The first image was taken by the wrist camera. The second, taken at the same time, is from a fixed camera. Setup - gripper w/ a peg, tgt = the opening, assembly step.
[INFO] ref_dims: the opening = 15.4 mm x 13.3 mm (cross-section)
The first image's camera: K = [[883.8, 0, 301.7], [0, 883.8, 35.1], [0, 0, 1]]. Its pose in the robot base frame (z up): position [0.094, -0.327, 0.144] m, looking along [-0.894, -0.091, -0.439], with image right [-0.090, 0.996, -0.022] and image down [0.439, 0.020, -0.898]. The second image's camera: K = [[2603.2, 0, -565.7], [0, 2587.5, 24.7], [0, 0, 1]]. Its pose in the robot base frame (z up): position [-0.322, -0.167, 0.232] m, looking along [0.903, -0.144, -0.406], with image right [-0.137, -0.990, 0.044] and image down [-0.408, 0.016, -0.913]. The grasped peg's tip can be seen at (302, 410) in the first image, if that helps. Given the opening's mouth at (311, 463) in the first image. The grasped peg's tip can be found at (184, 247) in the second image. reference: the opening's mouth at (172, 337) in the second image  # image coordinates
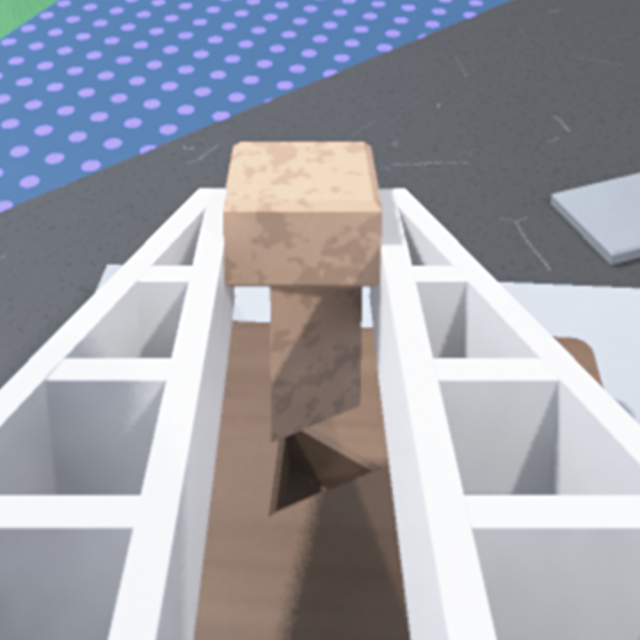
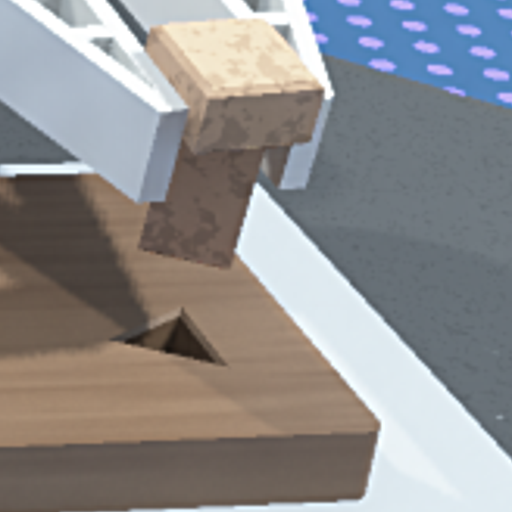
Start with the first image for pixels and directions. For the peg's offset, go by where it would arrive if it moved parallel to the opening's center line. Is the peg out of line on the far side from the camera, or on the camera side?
On the camera side, 3 mm.
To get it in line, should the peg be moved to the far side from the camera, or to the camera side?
To the far side from the camera, 3 mm.
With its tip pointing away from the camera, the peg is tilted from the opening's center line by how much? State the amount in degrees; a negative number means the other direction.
-9
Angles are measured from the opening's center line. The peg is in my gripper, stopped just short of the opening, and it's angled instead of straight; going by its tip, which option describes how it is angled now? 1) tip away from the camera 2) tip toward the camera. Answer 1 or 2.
2
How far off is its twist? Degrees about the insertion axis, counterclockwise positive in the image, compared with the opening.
+5
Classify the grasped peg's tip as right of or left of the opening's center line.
Left
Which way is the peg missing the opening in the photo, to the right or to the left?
It's missing it to the left.
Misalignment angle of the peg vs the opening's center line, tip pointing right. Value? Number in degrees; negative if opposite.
-1
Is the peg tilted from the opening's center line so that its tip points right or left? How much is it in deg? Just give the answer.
Left, 1 degree
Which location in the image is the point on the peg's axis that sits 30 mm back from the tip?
(302, 215)
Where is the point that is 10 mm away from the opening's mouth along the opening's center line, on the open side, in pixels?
(309, 415)
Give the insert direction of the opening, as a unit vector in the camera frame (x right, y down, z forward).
[0.02, 0.90, 0.44]
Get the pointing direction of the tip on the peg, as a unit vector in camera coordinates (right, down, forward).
[0.00, 0.96, 0.29]
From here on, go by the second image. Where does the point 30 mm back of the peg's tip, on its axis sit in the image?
(228, 87)
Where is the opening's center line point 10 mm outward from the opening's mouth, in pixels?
(183, 281)
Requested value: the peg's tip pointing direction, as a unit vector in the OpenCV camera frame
[-0.06, 0.83, 0.55]
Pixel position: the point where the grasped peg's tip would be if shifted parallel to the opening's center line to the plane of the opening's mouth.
(169, 327)
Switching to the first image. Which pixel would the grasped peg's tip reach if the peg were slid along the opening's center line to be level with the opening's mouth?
(304, 480)
